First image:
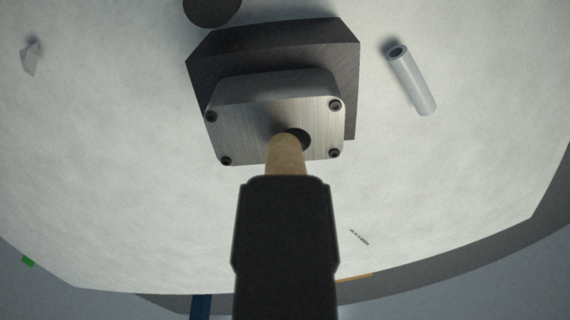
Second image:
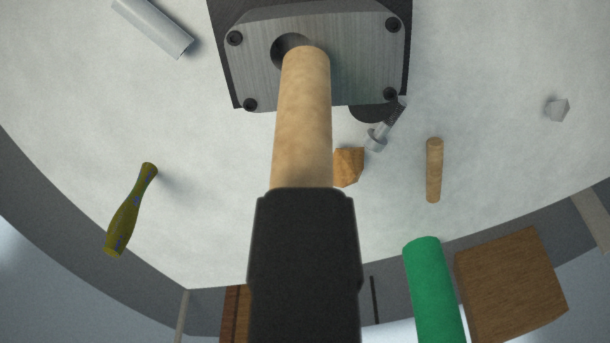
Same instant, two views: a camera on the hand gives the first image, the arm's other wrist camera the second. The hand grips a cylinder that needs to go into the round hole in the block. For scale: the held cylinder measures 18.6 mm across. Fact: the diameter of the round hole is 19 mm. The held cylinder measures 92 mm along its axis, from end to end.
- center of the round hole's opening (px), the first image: [294, 141]
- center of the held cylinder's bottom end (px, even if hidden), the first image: [283, 147]
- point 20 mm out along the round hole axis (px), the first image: [295, 166]
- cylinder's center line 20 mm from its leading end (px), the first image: [285, 163]
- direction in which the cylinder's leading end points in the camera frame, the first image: [-0.03, -0.41, 0.91]
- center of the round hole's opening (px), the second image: [292, 53]
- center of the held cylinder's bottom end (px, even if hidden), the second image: [306, 60]
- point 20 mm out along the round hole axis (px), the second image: [290, 72]
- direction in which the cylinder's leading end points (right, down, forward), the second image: [0.03, -0.89, 0.45]
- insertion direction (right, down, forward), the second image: [0.00, -0.69, 0.72]
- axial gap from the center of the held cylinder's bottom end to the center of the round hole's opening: 7 mm
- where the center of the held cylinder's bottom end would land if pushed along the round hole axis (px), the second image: [306, 55]
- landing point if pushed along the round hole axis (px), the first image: [283, 140]
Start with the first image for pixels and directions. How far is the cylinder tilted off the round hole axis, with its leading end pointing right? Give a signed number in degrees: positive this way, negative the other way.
-2.2
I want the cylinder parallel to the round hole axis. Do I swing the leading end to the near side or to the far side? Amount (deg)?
19.4° to the near side
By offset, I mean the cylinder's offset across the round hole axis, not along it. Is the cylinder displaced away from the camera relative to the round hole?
No
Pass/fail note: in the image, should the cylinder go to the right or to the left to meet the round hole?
To the right
